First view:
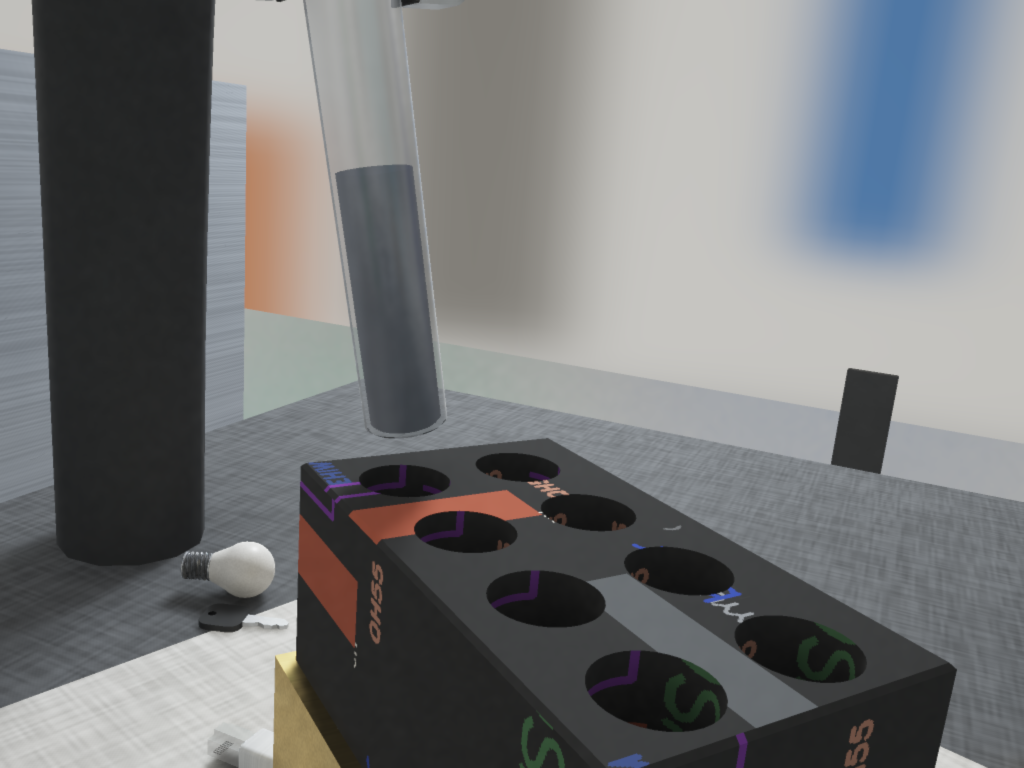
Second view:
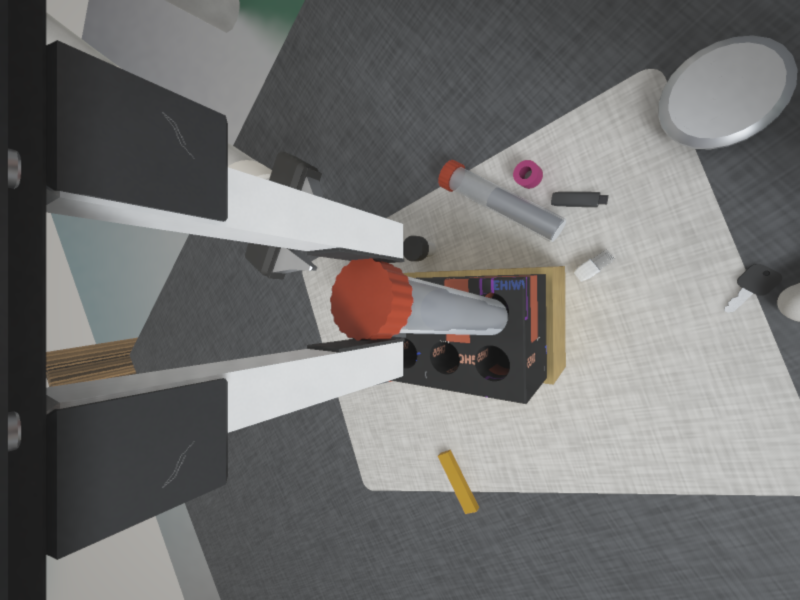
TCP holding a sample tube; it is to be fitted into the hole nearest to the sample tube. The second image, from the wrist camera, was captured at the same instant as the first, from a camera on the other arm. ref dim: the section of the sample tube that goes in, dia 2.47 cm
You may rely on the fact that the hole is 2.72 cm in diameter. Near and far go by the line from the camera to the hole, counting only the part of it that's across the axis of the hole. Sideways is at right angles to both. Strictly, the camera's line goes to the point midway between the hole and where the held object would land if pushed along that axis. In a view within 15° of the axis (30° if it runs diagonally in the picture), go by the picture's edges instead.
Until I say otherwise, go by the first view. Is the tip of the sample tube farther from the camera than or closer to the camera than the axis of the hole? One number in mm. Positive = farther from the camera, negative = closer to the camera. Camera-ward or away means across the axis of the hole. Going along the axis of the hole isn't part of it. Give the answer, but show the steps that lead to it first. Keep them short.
The first view: tip at [406, 423], hole at [405, 480]
The second view: tip at [490, 316], hole at [490, 310]
Let g be the gap along the axis, d the offset away from the first view's camera, and s the offset to the right in the first view
s ≈ -0.5 mm
In the first view it looks 16.8 mm out along the axis: 0.94 g + 0.35 d = 16.8
In the second view it looks 1.6 mm out along the axis: 0.36 g - 0.66 d + 0.66 s = 1.6
Solving: g = 15.8 mm, d = 5.7 mm
So: 5.7
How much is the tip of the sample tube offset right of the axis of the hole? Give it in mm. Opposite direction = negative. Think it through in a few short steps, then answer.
Tip at [406, 423], hole at [405, 480]
Gap along the axis ≈ 15.8 mm
Pushed straight in, it lands at [403, 473]
Its miss has a component of 1.6 px left
Scale that way ≈ 3.35 px/mm
Offset = 1.6 / 3.35 = 0.5 mm
So: -0.5
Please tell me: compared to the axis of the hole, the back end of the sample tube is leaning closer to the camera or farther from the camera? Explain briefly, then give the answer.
If it were straight, the sample tube would be seen about 73° from end-on
It's seen about 68° from end-on
Its back end leans 73 - 68 = 5° closer to the camera, so its tip points farther from the camera
So: Closer
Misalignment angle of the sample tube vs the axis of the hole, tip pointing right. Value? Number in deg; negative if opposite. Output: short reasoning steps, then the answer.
Tip at [406, 423]
50 mm back along its center line: [385, 259]
If it were straight, that would be at [415, 256]
The difference has a component of 29.8 px left
At about 3.56 px/mm, that's 29.8 / 3.56 = 8.4 mm
Its back end leans asin(8.4 / 50) = 10° that way, so its tip points right
So: 10
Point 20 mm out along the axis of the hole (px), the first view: [408, 415]
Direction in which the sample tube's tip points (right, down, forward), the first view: [0.08, 0.94, 0.34]
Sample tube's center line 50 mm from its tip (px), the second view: [458, 312]
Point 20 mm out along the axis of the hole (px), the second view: [480, 314]
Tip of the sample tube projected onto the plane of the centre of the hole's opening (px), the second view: [497, 313]
